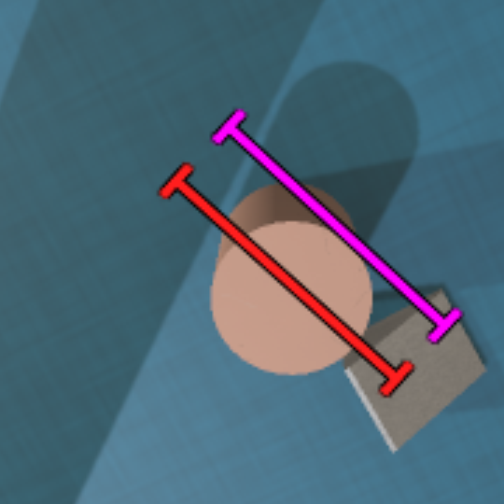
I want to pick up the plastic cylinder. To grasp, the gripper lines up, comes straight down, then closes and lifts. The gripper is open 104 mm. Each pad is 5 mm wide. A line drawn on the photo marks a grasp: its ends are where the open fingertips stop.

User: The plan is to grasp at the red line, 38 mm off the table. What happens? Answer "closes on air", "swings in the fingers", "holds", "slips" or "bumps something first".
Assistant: holds
